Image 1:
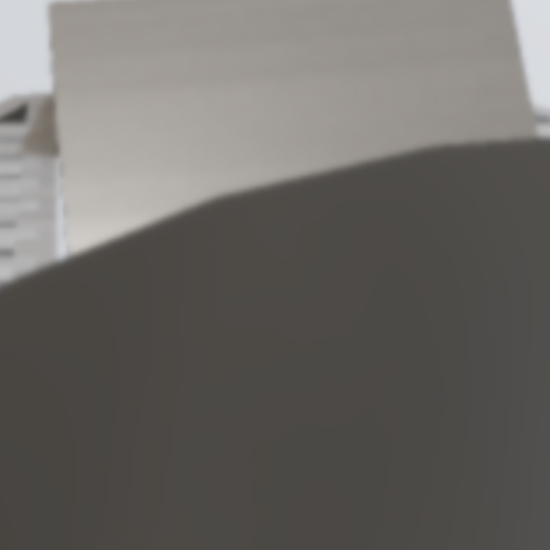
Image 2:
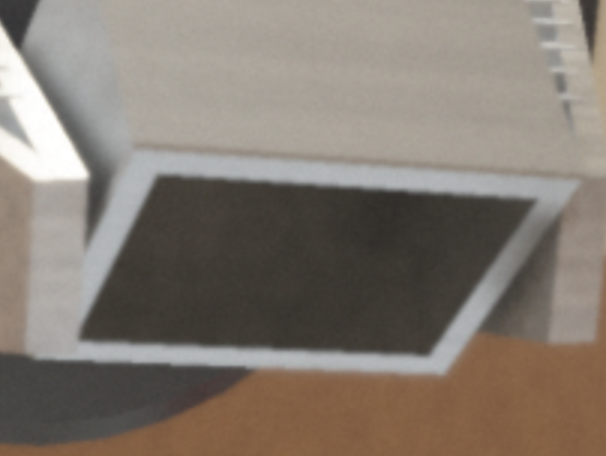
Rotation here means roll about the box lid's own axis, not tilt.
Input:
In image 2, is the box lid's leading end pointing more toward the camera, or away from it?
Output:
toward

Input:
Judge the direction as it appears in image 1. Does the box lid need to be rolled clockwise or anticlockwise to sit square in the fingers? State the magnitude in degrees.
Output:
clockwise, 5 deg
